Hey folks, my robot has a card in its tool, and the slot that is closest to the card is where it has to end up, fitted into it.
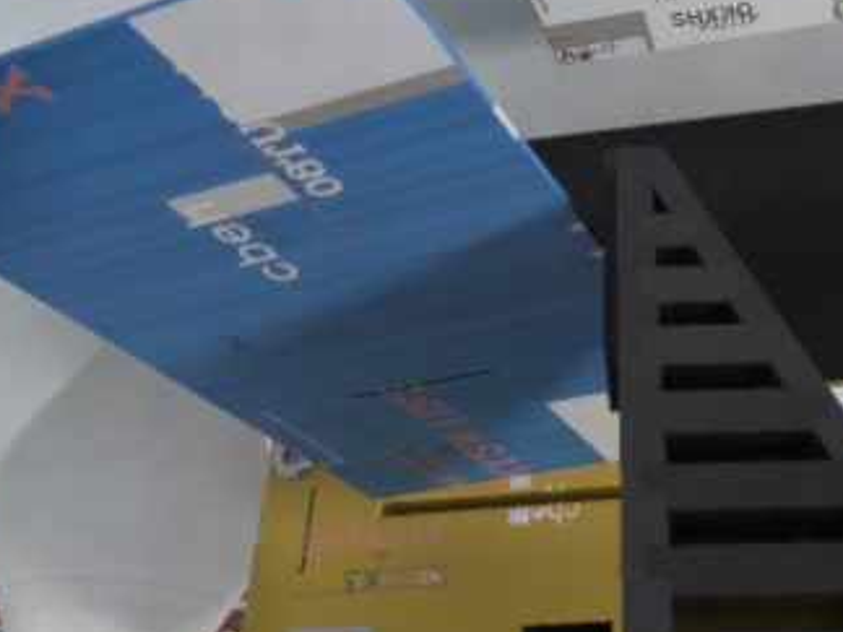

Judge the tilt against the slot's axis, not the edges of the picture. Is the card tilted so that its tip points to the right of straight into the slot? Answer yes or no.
yes
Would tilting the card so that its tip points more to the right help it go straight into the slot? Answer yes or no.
no
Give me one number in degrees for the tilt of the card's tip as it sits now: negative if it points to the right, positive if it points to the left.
-12°
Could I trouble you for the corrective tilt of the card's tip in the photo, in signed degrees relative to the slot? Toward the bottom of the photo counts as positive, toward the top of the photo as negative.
-3°
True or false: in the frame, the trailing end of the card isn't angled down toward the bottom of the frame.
True
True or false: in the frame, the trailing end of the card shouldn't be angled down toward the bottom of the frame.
False
